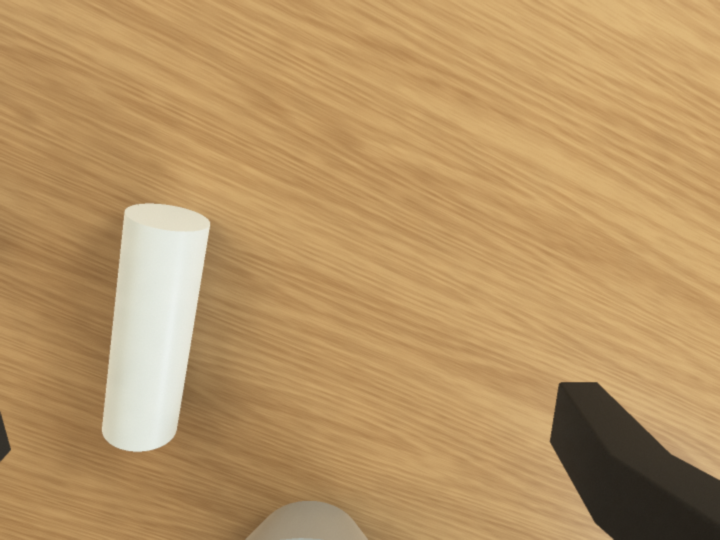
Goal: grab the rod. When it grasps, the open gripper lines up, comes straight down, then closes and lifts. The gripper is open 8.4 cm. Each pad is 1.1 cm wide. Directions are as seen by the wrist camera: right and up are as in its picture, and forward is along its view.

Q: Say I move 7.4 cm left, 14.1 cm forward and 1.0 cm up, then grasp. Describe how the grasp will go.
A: It's held firmly, and lifts cleanly.

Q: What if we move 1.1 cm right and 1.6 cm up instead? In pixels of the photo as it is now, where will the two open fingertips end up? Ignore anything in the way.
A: [77, 317] and [626, 313]

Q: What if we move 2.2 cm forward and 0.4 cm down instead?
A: [80, 406] and [512, 401]
